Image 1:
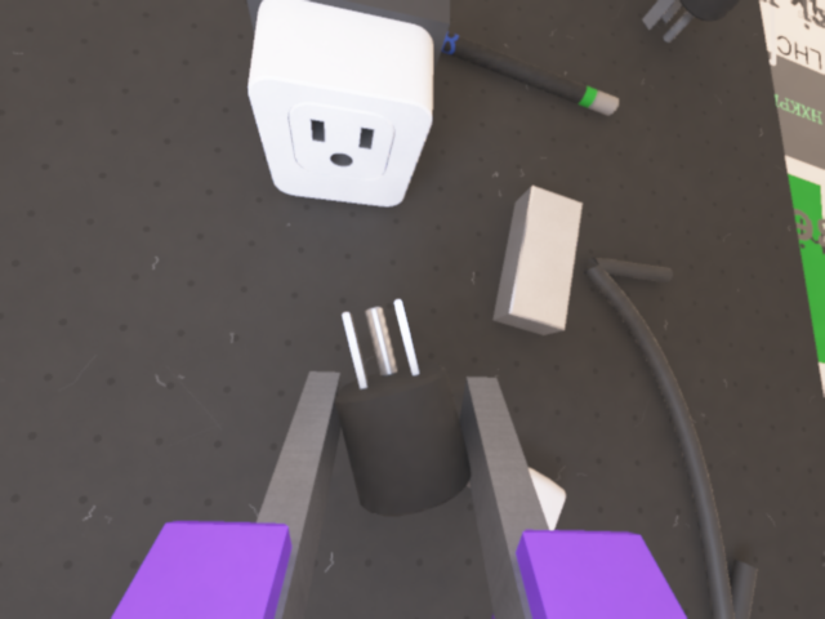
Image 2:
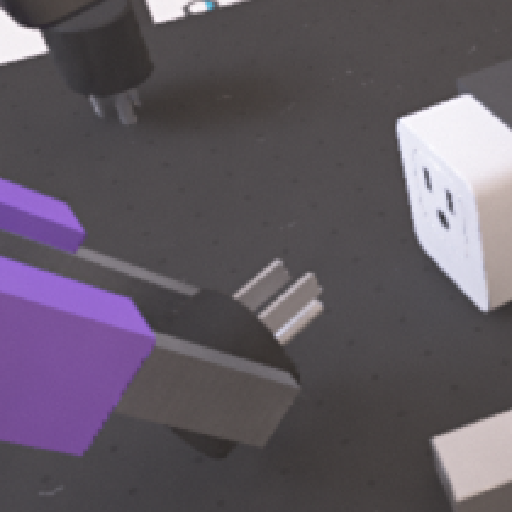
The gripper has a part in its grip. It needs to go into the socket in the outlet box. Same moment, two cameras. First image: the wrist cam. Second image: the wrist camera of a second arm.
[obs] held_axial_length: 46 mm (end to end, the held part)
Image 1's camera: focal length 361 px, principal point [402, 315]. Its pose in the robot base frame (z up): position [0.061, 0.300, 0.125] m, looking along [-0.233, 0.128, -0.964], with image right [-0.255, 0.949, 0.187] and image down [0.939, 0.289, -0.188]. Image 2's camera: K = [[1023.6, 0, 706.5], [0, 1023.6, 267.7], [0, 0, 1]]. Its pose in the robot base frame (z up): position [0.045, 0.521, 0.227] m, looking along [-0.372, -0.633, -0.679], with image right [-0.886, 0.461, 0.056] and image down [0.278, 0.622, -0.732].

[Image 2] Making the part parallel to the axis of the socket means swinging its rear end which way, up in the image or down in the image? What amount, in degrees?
up, 17°
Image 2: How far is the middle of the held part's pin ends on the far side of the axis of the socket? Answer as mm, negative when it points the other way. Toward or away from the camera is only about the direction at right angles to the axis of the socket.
-8
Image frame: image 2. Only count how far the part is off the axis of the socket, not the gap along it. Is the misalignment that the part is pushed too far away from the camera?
No
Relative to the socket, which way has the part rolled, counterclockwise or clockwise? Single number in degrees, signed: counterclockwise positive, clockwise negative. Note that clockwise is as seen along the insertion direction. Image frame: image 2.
+9
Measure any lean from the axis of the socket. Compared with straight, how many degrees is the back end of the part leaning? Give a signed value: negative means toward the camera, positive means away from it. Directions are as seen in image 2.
-8°
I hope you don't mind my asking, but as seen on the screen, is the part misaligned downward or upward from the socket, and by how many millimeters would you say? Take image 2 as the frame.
Downward, 7 mm
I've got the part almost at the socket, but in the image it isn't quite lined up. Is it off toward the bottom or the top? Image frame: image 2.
bottom
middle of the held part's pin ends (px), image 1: [372, 307]
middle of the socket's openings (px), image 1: [341, 147]
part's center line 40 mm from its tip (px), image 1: [409, 457]
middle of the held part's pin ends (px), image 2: [308, 288]
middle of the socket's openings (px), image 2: [440, 204]
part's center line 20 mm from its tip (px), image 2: [250, 340]
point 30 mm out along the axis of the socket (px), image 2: [344, 245]
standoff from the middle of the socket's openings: 45 mm
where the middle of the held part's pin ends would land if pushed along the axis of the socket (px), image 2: [459, 221]
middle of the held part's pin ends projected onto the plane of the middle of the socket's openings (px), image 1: [380, 151]
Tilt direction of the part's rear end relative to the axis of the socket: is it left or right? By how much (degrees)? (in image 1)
right, 17°
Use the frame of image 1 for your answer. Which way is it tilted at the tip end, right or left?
left
